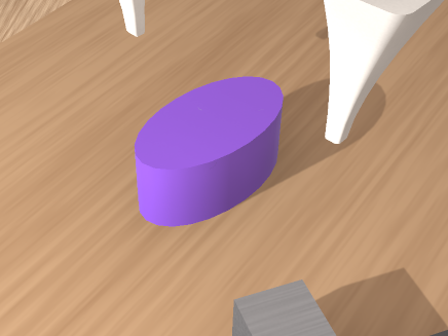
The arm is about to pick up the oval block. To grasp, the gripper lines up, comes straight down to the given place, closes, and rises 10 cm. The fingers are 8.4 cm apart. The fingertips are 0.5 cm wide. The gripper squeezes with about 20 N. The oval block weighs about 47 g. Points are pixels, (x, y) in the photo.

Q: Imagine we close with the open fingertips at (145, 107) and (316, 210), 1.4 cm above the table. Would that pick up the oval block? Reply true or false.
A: true
